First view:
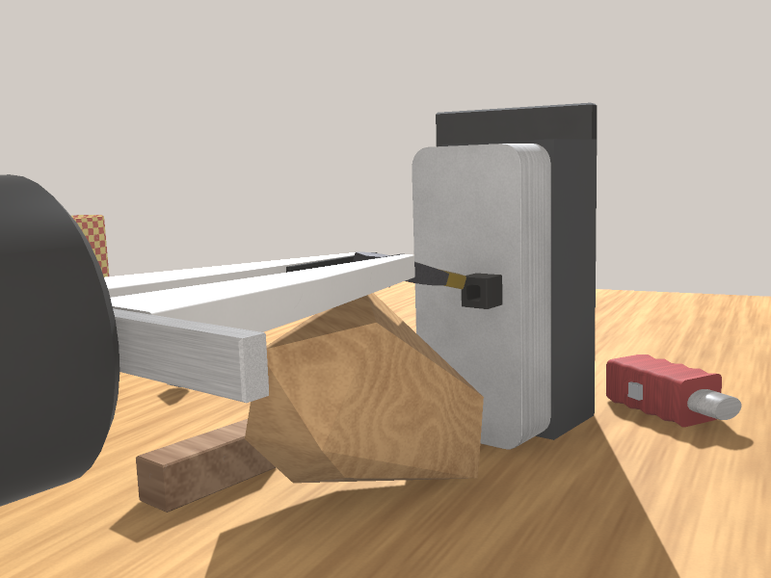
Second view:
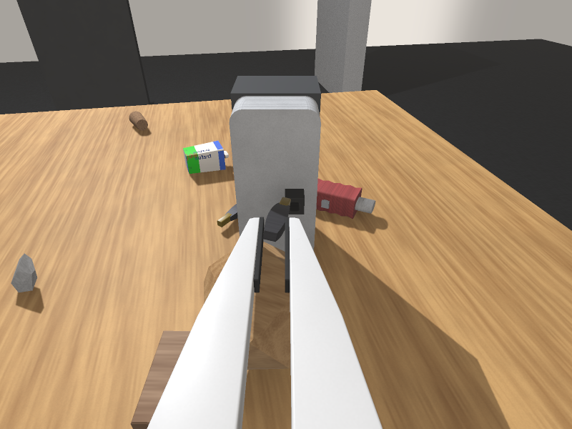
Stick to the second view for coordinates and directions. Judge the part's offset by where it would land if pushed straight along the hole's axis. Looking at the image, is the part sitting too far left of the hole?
Yes
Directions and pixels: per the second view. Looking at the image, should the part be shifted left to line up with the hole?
No
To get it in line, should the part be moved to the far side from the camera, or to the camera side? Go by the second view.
To the far side from the camera, 4 mm.
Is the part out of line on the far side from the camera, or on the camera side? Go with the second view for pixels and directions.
On the camera side, 4 mm.
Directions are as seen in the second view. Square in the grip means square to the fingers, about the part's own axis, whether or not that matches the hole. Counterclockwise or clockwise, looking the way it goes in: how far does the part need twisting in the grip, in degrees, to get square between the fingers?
counterclockwise, 11 degrees
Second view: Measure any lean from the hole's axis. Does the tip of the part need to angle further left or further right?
Further left
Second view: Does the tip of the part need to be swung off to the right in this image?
No.
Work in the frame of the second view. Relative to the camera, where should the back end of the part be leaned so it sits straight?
Away from the camera
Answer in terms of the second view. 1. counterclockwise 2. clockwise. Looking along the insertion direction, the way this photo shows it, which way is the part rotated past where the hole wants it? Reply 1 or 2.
2
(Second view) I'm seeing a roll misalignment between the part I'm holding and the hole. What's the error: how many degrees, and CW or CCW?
10° CW
